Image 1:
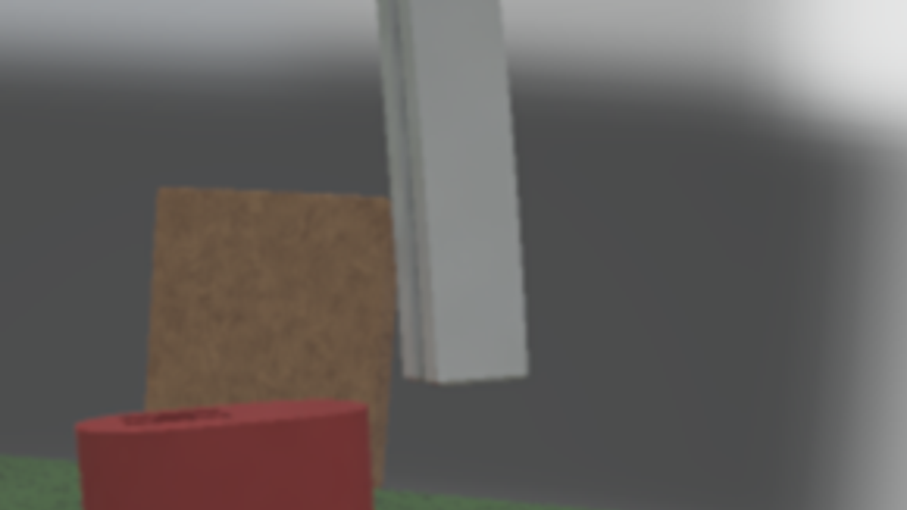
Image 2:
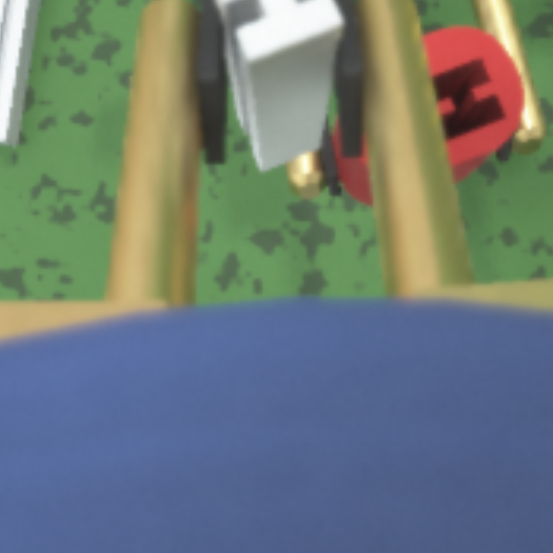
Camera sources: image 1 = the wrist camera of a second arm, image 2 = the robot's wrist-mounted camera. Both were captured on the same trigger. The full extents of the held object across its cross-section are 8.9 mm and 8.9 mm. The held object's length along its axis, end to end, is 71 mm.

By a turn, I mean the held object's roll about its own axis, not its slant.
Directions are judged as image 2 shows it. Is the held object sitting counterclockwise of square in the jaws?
yes

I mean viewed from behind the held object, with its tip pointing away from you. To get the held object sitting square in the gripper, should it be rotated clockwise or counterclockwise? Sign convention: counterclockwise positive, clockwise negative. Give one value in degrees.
-20

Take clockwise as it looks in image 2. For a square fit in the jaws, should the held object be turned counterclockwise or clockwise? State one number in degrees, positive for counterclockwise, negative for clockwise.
-20

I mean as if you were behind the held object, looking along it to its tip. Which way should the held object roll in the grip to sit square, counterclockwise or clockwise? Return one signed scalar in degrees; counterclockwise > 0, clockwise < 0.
-20
